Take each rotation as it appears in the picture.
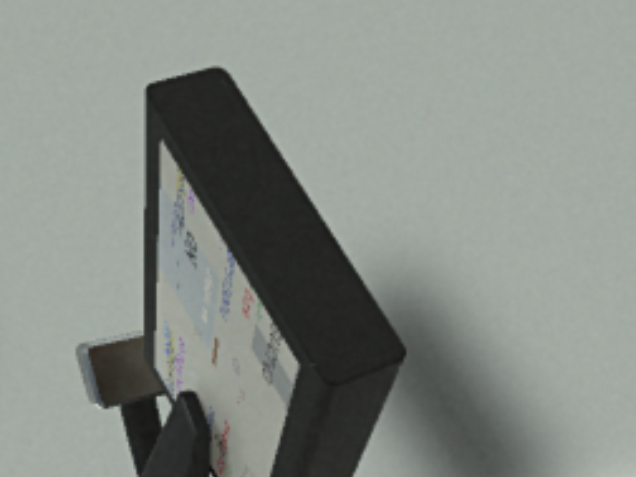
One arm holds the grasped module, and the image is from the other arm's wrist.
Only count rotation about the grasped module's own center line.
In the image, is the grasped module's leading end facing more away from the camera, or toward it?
Toward

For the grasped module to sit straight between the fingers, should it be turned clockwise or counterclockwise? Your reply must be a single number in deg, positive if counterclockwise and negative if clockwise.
-8

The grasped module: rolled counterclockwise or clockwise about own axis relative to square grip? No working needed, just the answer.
Counterclockwise
